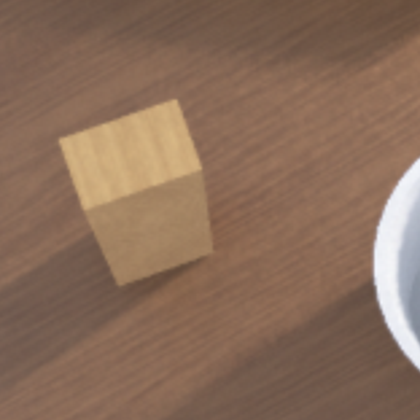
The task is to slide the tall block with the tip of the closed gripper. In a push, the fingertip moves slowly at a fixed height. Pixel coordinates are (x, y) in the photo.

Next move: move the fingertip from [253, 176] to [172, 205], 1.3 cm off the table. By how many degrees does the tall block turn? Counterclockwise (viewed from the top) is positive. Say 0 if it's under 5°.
23
